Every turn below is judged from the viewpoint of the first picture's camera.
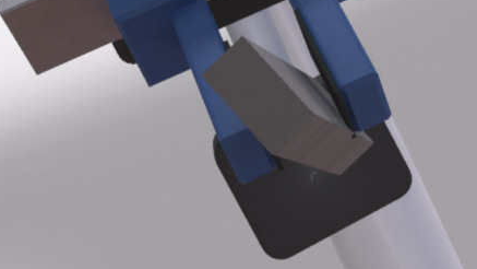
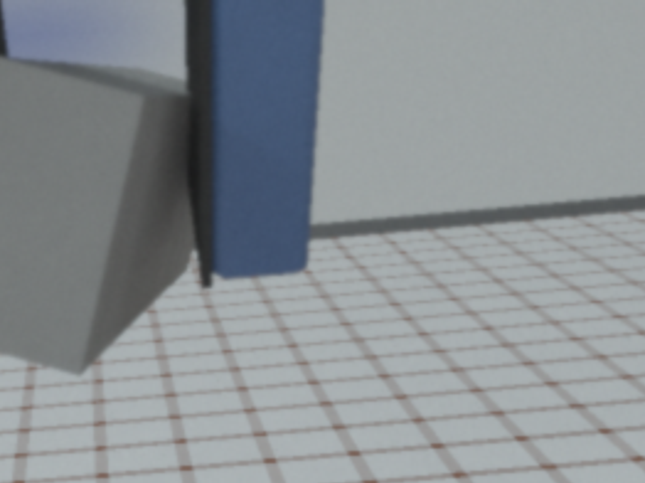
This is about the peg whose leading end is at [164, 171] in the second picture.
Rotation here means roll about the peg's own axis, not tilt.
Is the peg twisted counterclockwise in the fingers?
Yes
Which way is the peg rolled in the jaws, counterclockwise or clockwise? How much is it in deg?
Counterclockwise, 18 deg
